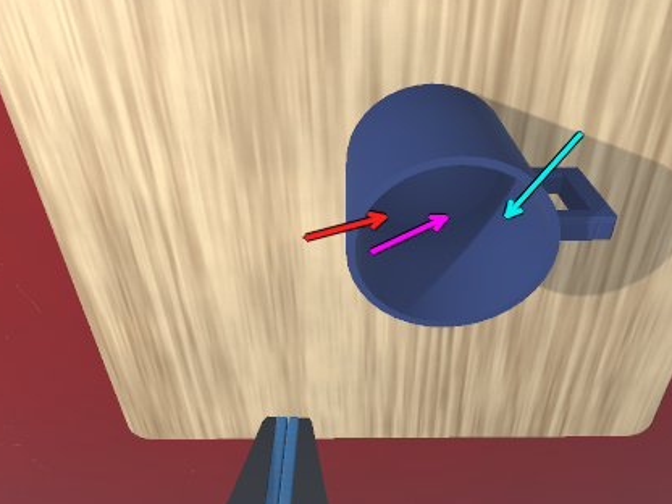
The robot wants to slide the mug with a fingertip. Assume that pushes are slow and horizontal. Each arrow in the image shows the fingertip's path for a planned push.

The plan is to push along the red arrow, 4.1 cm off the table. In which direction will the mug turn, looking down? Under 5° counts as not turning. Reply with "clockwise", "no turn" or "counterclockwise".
no turn

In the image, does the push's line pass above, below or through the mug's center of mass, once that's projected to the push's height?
Through it

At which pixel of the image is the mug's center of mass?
[447, 191]

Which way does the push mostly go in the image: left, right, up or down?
right
